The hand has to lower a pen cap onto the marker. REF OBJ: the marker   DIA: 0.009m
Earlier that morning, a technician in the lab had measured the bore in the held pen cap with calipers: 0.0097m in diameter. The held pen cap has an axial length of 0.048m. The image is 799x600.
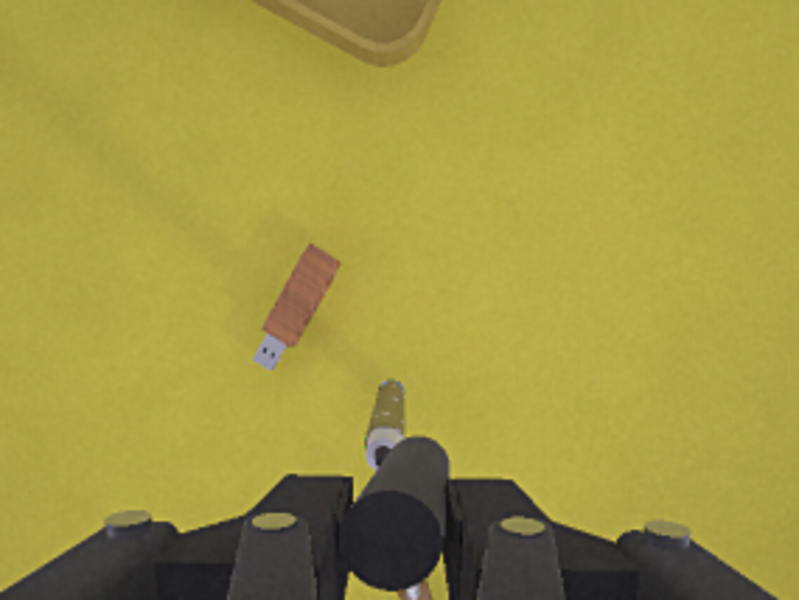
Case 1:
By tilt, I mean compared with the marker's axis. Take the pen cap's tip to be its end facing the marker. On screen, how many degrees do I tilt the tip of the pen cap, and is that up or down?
4.0°, up
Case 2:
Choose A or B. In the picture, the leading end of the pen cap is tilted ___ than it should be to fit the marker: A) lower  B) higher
A
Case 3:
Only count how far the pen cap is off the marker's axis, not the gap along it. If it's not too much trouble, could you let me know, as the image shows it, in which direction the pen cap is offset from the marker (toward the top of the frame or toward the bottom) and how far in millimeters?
Toward the top of the frame, 3.2 mm
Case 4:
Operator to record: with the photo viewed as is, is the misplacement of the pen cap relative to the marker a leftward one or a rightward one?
Rightward
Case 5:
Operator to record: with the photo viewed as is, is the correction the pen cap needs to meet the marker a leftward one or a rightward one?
Leftward
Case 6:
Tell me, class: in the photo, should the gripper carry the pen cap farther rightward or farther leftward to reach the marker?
It should carry it farther leftward.
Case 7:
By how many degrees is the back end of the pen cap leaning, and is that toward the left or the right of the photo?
5.4°, toward the left.
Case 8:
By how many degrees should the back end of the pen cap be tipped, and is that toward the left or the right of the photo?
5.4°, toward the right.
